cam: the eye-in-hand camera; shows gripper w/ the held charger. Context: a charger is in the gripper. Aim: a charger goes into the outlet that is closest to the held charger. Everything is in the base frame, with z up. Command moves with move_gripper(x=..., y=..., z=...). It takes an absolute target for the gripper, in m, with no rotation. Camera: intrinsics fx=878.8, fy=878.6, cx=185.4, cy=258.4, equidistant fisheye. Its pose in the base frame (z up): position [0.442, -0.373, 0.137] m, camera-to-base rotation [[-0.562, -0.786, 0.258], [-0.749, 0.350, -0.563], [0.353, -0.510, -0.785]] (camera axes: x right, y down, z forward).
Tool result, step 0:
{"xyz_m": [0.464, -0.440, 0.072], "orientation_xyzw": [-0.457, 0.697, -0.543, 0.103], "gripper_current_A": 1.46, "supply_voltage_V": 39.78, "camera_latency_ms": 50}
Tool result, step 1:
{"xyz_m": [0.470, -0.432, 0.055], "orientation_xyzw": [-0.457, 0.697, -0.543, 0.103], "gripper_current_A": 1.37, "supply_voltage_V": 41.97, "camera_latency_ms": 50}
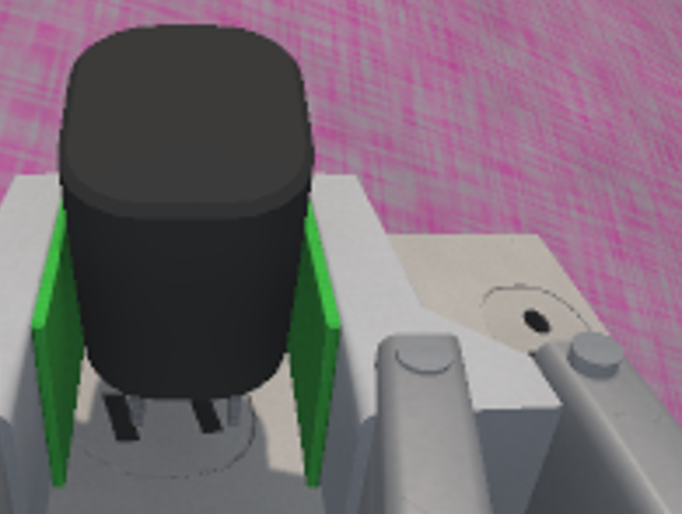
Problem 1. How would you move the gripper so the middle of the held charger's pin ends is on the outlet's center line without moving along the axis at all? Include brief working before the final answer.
Now at [0.470, -0.432, 0.055]
Move by [0.003, 0.002, -0.001]
x: 0.470 + 0.003 = 0.473
y: -0.432 + 0.002 = -0.430
z: 0.055 - 0.001 = 0.054
Answer: move_gripper(x=0.473, y=-0.430, z=0.054)
